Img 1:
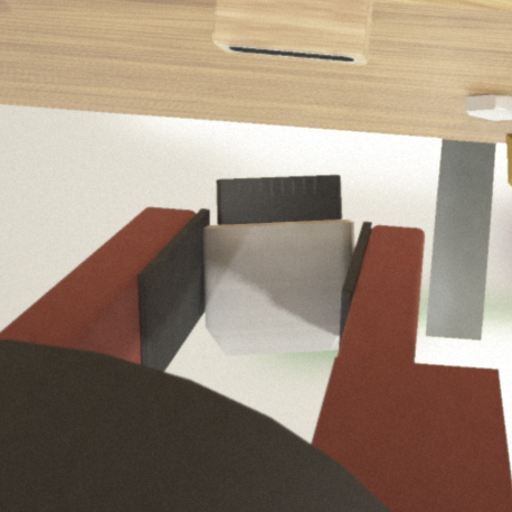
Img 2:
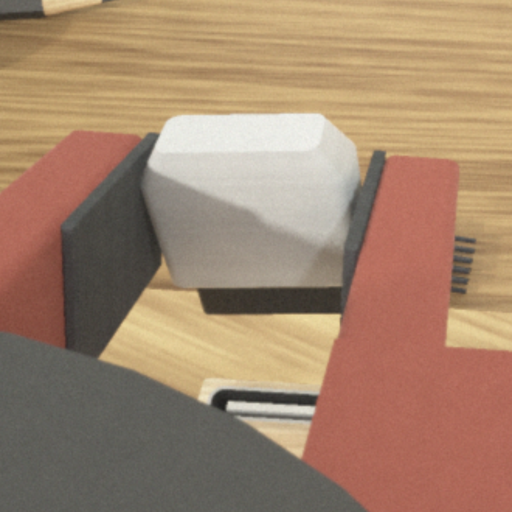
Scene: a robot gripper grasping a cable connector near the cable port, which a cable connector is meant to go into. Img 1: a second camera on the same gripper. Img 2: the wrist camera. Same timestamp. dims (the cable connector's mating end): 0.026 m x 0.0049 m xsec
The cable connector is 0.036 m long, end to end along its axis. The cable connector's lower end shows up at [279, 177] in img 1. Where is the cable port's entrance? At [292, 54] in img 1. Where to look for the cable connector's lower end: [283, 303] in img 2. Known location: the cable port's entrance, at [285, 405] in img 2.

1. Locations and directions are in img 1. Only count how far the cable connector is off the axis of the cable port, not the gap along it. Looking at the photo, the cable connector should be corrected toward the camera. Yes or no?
Yes

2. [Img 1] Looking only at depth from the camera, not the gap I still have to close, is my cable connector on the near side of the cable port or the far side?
It's on the far side.

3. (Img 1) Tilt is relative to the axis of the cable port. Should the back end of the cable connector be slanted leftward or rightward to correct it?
It should be slanted leftward.

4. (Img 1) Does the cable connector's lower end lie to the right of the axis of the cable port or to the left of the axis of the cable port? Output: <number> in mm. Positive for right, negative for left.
0

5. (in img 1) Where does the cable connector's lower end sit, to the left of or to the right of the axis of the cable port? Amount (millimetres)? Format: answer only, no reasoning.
0 mm
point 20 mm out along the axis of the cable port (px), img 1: [283, 147]
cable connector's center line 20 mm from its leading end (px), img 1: [282, 271]
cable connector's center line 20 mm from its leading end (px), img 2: [261, 215]
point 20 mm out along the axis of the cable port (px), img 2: [281, 333]
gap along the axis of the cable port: 26 mm
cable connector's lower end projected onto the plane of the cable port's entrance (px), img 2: [289, 401]
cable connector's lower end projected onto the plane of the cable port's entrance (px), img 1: [290, 54]

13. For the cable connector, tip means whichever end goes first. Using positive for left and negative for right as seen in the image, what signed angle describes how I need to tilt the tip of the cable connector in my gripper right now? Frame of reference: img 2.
7°
